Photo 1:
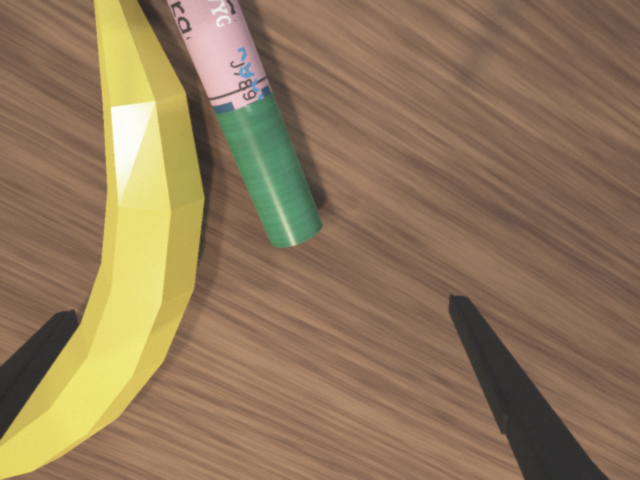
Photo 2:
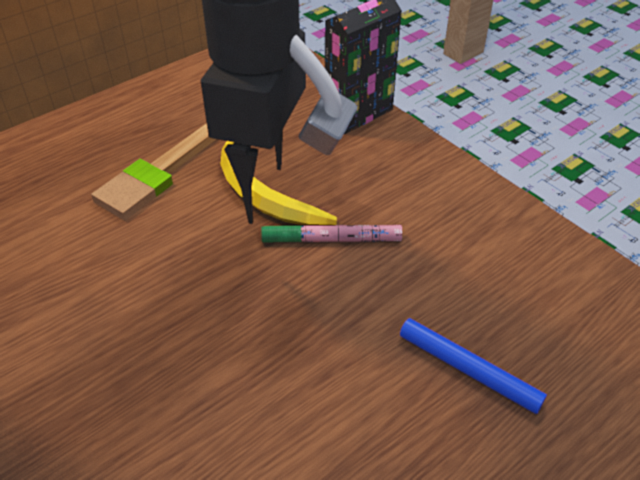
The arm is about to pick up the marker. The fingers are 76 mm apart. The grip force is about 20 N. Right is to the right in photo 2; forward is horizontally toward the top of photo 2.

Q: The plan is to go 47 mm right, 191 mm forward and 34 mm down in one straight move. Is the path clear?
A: No.
